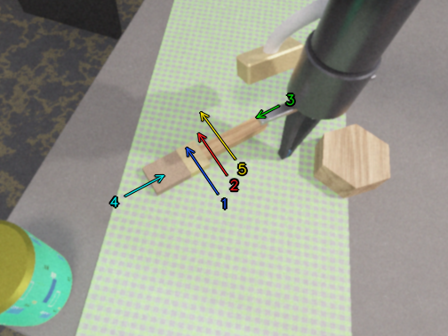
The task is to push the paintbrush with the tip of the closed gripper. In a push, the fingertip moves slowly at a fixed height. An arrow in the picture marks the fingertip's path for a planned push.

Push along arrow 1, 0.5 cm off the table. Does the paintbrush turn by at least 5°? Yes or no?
Yes
